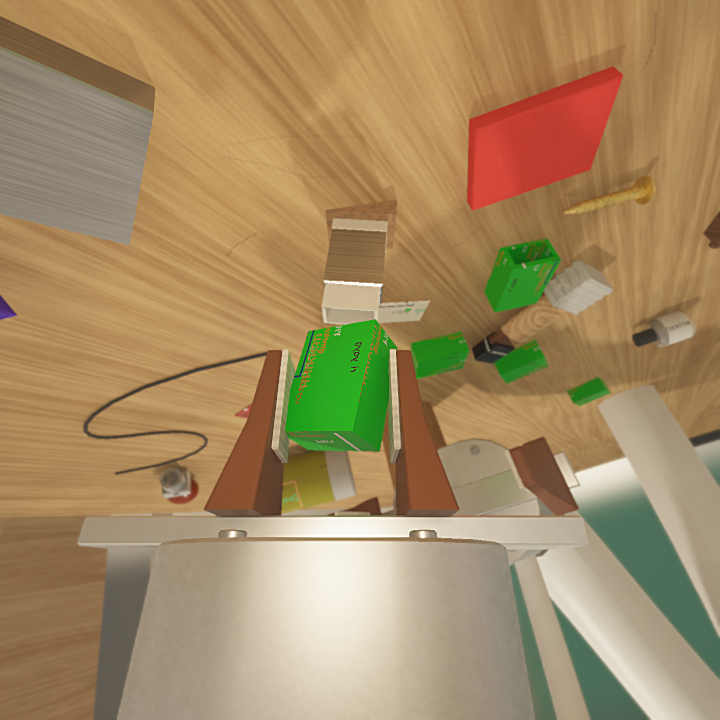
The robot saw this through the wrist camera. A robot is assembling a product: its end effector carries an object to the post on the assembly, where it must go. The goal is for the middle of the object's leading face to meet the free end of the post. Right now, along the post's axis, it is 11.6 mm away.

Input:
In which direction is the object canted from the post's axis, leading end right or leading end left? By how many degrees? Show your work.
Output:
Leading end at [352, 338]
30 mm back along its center line: [330, 431]
If it were straight, that would be at [341, 432]
The difference has a component of 11.4 px left
At about 3.76 px/mm, that's 11.4 / 3.76 = 3.0 mm
Its rear end leans asin(3.0 / 30) = 6° that way, so its leading end points right
Final answer: right, 6 deg
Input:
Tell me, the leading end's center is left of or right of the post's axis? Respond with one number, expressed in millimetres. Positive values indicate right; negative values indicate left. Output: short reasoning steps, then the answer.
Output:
Leading end at [352, 338], post at [350, 316]
Gap along the axis ≈ 11.6 mm
Pushed straight on, it lands at [356, 307]
Its miss has a component of 4.9 px right
Scale that way ≈ 3.08 px/mm
Offset = 4.9 / 3.08 = 1.6 mm
Final answer: +1.6
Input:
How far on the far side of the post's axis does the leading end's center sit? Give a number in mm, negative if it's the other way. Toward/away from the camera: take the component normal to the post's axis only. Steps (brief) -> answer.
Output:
Leading end at [352, 338], post at [350, 316]
Gap along the axis ≈ 11.6 mm
Pushed straight on, it lands at [356, 307]
Its miss has a component of 9.6 px toward the camera
Scale that way ≈ 1.83 px/mm
Offset = 9.6 / 1.83 = 5.2 mm
Final answer: -5.2
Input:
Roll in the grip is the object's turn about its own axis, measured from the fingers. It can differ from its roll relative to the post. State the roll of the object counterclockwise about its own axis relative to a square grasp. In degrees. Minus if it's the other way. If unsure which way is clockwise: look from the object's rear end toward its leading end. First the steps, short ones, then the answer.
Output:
Across its leading end, its midline runs from [321, 343] to [387, 333]
Square in the fingers, that would run from [315, 332] to [391, 344]
So it's rolled about 29° counterclockwise
Final answer: +29
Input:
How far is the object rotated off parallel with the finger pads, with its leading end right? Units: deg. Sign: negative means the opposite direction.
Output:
+11
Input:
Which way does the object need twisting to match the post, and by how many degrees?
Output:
Clockwise, 29°
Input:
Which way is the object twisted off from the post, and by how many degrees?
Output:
Counterclockwise, 29°
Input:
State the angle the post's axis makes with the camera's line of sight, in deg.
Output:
54 deg
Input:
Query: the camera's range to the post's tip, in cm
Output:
12.7 cm
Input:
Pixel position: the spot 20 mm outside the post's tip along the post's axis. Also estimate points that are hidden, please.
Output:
[343, 370]
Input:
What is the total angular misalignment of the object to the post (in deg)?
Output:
6 deg
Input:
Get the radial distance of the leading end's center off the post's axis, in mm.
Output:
5.5 mm
